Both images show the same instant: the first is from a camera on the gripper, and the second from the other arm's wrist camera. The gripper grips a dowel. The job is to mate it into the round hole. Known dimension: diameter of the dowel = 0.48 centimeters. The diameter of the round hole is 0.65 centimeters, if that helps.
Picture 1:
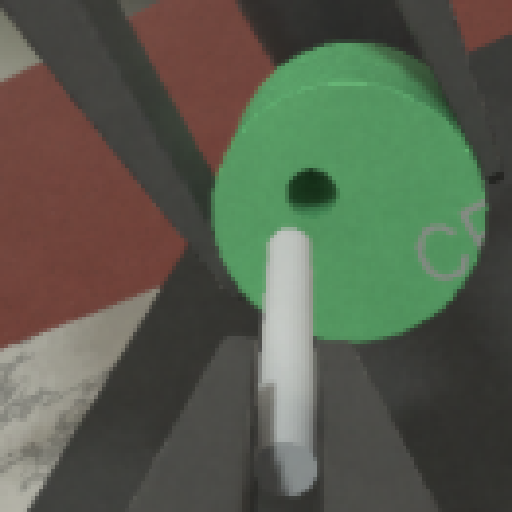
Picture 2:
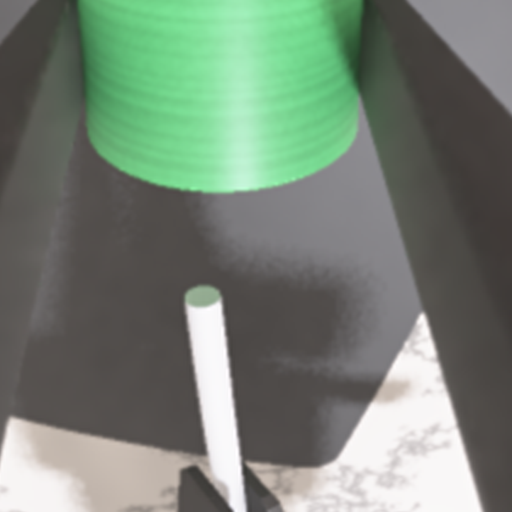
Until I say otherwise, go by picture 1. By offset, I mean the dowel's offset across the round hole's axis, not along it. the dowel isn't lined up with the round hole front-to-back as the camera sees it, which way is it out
forward, toward the camera

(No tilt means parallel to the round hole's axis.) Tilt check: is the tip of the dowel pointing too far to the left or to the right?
left

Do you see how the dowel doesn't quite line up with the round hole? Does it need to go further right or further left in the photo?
It needs to go further right.

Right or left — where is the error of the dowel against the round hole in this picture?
Left
